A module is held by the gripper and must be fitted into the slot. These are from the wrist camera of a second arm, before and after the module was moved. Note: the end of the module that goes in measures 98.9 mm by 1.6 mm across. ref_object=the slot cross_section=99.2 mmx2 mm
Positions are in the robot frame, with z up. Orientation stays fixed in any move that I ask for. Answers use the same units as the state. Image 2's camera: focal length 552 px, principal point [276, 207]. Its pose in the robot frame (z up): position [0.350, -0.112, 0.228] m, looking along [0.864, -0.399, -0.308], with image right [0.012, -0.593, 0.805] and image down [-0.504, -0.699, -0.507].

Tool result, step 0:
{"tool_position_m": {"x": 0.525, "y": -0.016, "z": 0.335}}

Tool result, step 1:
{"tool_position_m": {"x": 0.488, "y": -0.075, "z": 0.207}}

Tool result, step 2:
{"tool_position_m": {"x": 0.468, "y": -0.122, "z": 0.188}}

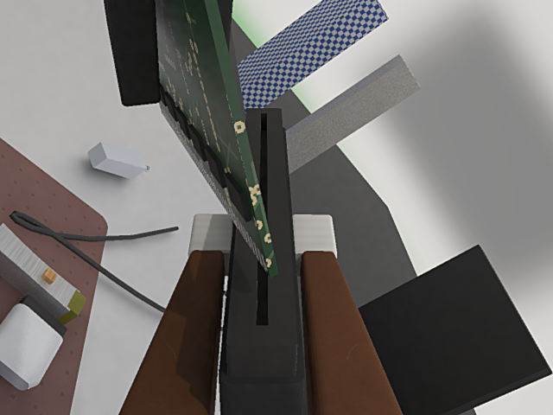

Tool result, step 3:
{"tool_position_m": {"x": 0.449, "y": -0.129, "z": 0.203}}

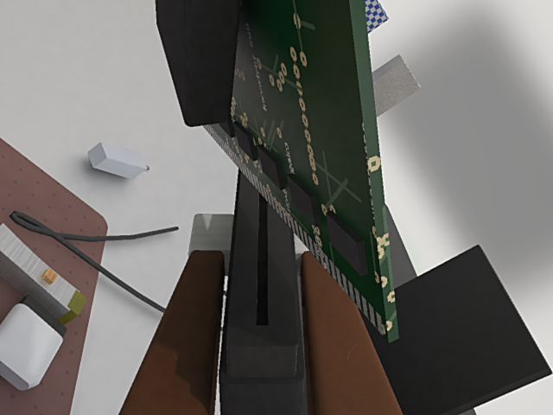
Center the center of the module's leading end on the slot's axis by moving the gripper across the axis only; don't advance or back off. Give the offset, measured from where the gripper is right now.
{"x": 0.018, "y": 0.001, "z": -0.001}
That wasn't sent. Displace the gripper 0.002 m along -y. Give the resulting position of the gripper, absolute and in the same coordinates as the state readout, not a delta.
{"x": 0.449, "y": -0.131, "z": 0.203}
